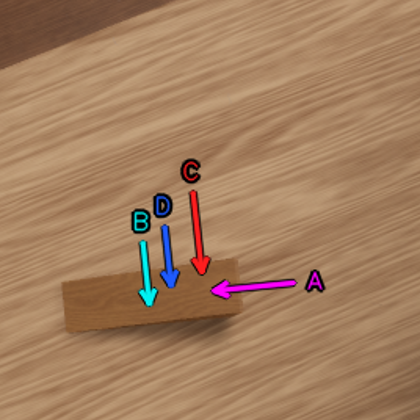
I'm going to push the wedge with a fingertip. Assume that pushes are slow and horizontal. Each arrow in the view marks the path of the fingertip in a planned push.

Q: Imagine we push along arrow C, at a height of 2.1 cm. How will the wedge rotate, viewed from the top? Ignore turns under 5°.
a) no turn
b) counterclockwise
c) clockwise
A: c
